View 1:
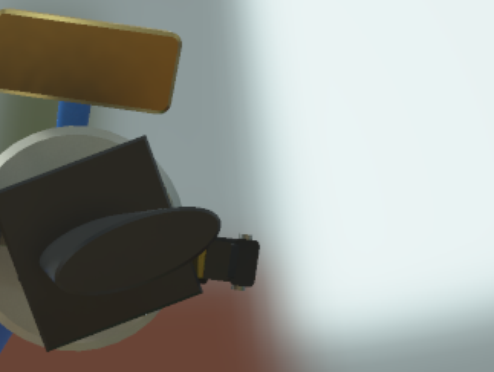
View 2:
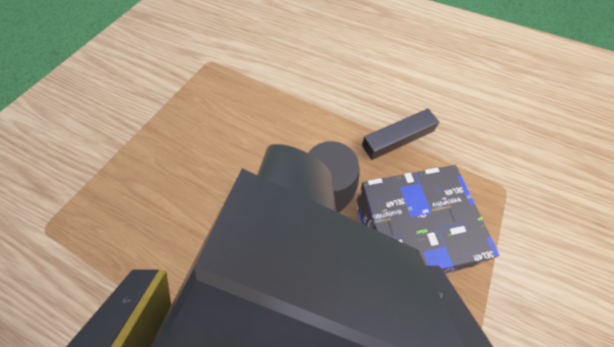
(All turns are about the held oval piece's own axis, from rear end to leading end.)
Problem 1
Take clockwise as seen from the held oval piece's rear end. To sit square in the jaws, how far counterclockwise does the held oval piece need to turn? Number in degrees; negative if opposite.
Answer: 28

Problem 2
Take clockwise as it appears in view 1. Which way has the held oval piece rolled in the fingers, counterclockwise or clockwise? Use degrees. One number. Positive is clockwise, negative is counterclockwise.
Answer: -28

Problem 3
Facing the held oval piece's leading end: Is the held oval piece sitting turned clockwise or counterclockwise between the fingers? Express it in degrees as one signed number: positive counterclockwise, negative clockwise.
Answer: 28

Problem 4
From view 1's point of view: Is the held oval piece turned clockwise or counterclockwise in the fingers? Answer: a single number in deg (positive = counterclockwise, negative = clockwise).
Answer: 28
